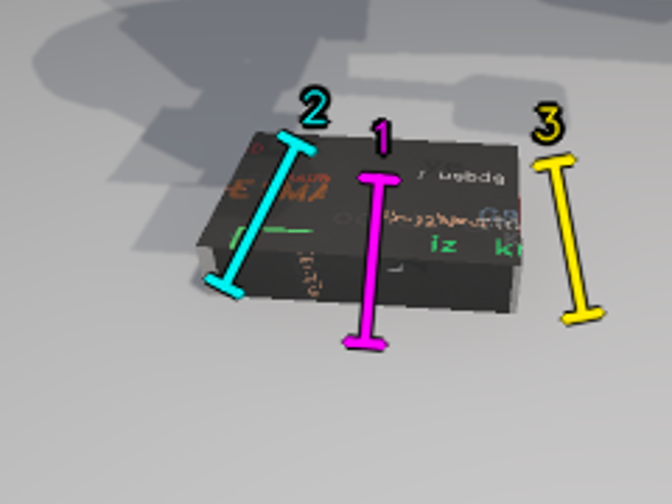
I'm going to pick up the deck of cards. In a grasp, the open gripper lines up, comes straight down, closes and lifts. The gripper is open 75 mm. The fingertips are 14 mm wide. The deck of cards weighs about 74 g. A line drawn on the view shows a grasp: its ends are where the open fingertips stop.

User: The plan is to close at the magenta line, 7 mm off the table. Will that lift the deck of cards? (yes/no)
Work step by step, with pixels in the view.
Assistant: Open fingertips: (379, 179) and (364, 343)
Way in: a finger hits the deck of cards at (398, 149).
Answer: no
